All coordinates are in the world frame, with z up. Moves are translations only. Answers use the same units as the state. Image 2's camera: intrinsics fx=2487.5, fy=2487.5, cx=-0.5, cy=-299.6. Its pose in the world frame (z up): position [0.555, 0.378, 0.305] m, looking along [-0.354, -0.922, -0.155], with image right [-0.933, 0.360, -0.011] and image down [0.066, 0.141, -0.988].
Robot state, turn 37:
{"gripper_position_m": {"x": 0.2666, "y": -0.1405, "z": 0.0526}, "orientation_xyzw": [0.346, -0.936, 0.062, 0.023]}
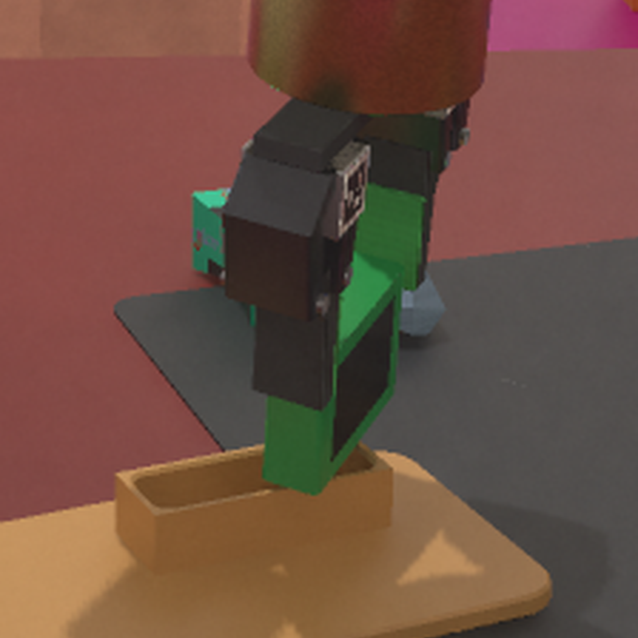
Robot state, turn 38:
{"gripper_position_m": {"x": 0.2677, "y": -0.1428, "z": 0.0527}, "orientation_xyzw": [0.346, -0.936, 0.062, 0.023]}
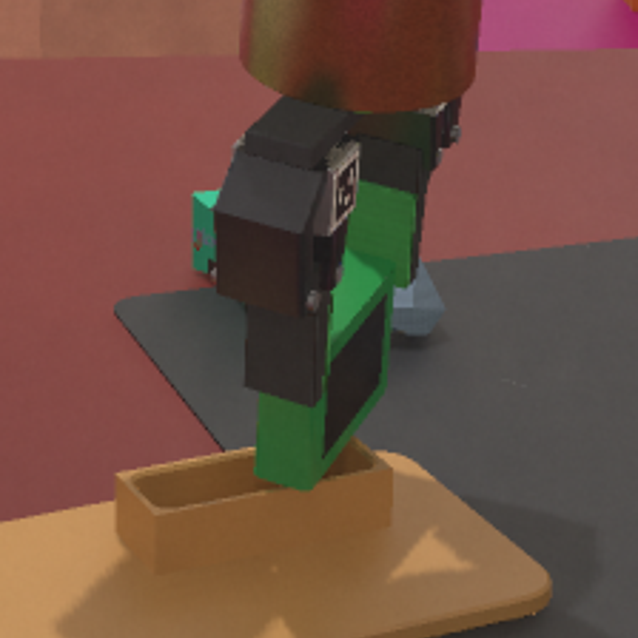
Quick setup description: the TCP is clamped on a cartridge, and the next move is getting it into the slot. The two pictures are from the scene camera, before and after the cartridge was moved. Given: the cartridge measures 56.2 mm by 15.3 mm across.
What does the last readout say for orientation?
[0.346, -0.936, 0.062, 0.023]

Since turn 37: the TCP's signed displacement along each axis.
{"x": 0.0011, "y": -0.0023, "z": 0.0001}
